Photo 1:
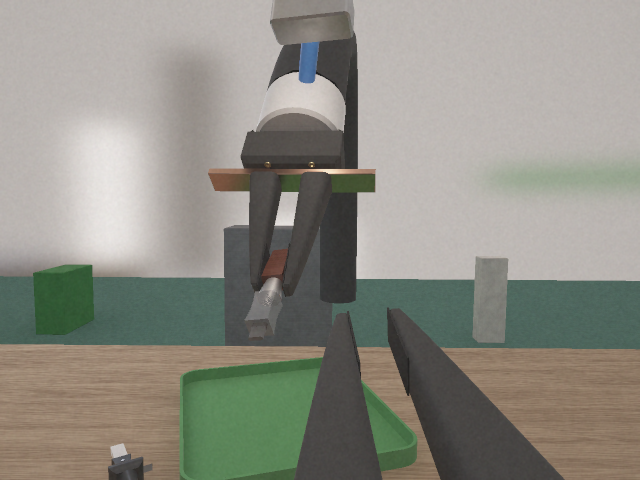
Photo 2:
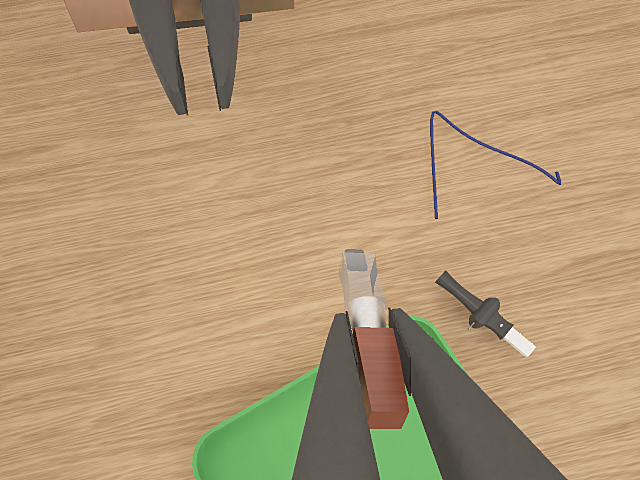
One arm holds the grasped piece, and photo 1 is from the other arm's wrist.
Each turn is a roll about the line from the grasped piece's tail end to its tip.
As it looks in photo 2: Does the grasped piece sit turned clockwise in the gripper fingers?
Yes
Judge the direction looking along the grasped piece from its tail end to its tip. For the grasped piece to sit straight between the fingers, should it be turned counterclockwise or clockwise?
Counterclockwise
